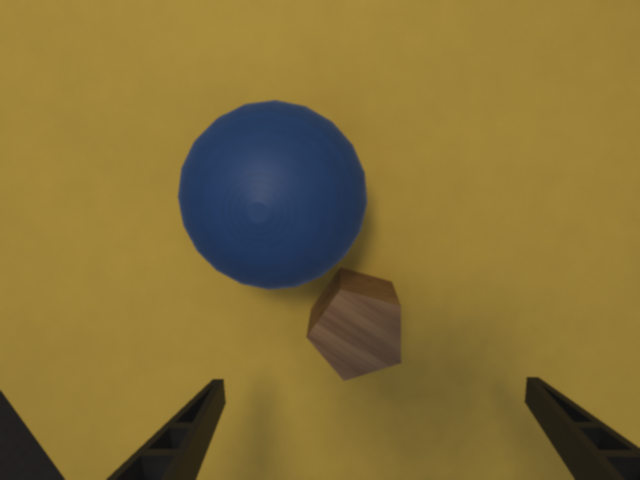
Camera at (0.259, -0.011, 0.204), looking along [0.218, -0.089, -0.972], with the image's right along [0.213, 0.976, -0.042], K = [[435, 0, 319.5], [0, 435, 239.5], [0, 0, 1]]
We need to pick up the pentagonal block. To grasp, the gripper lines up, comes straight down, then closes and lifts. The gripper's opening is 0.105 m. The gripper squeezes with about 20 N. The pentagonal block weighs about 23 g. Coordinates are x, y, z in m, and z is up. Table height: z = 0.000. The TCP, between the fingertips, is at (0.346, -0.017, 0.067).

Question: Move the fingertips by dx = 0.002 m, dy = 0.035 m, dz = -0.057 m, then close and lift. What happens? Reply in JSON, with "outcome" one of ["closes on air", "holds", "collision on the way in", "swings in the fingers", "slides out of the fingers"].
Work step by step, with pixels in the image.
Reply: Open fingertips: (325, 314) and (550, 311)
Their height above the table: 0.010 m
Way in: a finger hits the pentagonal block at (318, 324).
Answer: {"outcome": "collision on the way in"}

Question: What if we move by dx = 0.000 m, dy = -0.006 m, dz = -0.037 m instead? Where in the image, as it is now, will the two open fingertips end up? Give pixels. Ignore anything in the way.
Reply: (232, 345) and (475, 343)

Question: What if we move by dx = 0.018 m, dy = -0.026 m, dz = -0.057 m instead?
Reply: (213, 365) and (426, 364)
